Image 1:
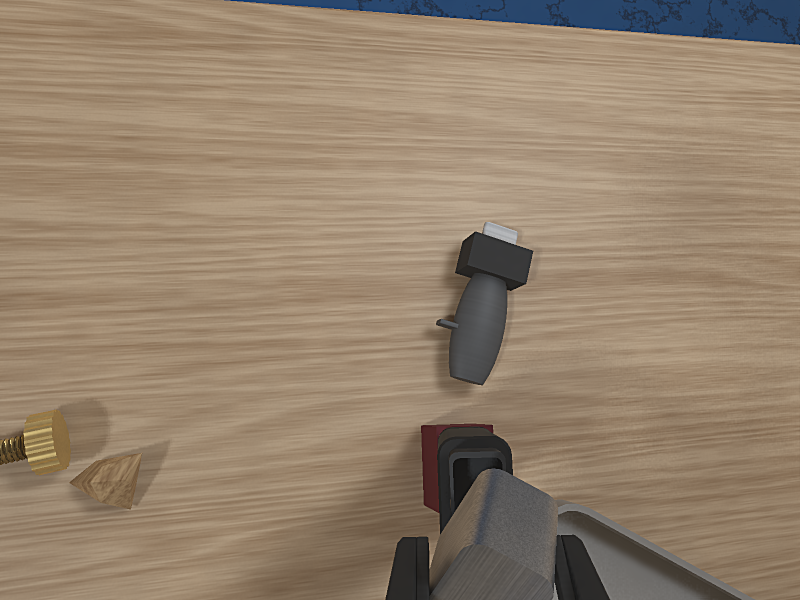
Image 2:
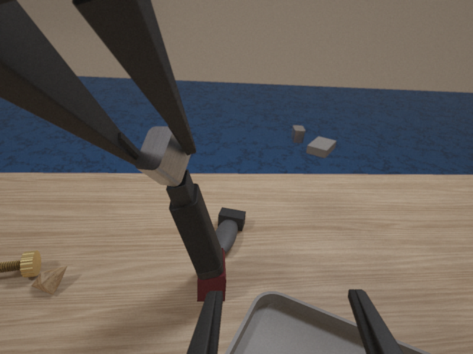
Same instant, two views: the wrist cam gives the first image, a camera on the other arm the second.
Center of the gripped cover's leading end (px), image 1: (495, 525)
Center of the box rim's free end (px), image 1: (479, 502)
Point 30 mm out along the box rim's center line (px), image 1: (489, 528)
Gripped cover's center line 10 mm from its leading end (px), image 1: (489, 560)
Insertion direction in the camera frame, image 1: [0.08, 0.16, 0.98]
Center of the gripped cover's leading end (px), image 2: (175, 165)
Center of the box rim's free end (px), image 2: (177, 179)
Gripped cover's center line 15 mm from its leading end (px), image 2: (160, 153)
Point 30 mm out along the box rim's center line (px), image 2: (160, 135)
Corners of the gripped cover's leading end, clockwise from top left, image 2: (171, 145), (193, 146), (179, 187), (156, 184)
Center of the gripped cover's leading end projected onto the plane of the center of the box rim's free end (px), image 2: (181, 180)
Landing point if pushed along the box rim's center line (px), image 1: (491, 516)
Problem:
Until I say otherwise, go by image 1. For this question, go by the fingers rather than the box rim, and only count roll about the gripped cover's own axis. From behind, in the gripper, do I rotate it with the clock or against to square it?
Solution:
against
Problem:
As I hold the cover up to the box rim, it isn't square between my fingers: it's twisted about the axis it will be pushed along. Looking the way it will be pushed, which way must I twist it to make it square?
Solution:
Counterclockwise
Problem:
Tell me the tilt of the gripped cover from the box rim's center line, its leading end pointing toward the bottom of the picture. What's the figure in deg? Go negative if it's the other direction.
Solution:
-30
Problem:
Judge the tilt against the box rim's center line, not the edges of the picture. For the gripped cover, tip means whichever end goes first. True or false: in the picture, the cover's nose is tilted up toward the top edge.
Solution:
True
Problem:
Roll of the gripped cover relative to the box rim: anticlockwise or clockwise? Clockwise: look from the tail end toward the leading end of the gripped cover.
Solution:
Clockwise
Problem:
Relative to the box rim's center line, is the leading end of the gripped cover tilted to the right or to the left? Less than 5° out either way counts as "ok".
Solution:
Right
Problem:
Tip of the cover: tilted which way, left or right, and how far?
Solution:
12° to the right
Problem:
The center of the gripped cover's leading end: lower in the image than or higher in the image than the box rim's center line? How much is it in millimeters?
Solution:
3 mm lower
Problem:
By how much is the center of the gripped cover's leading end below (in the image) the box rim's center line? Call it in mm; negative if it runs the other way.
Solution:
3
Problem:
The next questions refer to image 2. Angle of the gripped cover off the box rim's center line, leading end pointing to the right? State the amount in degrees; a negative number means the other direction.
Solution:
20
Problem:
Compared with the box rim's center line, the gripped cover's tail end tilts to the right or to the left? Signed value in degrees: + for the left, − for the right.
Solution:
20
